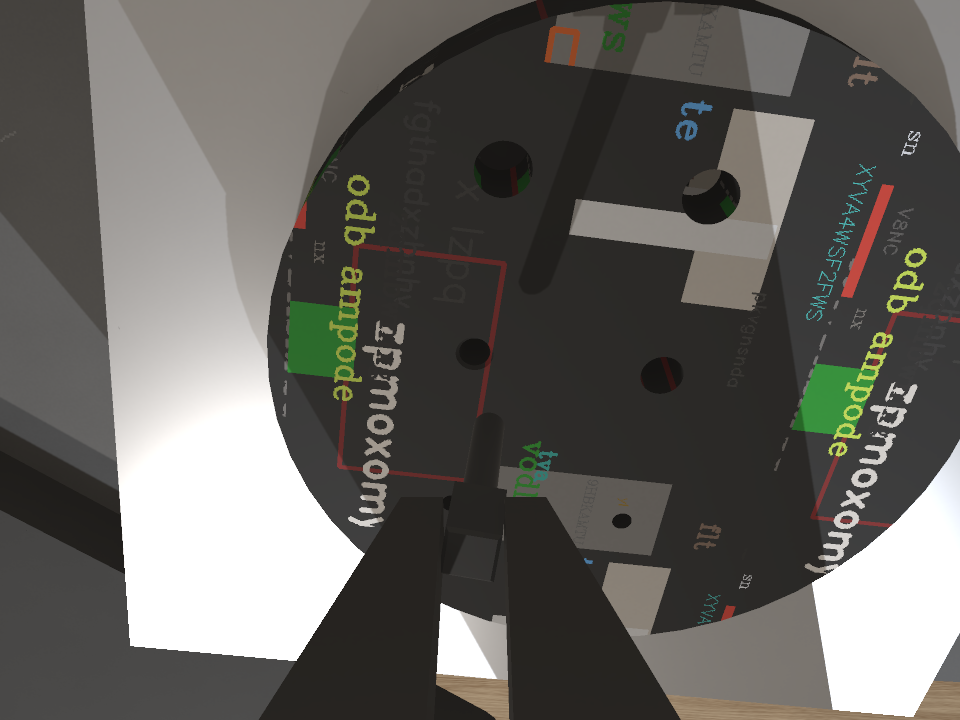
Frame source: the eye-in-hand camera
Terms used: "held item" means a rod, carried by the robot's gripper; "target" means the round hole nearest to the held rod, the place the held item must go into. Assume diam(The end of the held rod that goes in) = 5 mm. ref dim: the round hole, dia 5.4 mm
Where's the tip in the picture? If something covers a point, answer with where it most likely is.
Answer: (489, 424)

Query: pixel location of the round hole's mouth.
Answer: (474, 353)

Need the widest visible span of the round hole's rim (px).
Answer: 31 px

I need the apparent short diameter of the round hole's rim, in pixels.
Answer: 27 px

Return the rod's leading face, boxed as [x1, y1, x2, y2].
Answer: [478, 414, 500, 434]

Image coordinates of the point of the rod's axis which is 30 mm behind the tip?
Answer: (474, 524)

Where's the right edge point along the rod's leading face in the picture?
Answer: (500, 424)

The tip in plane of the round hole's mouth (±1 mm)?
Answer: No

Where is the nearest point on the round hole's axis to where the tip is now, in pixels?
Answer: (474, 394)

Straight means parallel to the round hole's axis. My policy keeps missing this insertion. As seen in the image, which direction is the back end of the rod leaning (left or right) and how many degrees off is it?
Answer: Left, 5 degrees

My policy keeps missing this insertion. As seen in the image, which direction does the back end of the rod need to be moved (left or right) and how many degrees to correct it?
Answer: Right, 5 degrees

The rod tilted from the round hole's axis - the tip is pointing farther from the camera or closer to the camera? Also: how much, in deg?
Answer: Farther, 8°

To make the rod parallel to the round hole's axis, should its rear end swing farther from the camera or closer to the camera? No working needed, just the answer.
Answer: Farther

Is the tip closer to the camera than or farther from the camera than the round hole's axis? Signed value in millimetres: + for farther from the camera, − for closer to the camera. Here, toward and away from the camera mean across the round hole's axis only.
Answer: 5.9
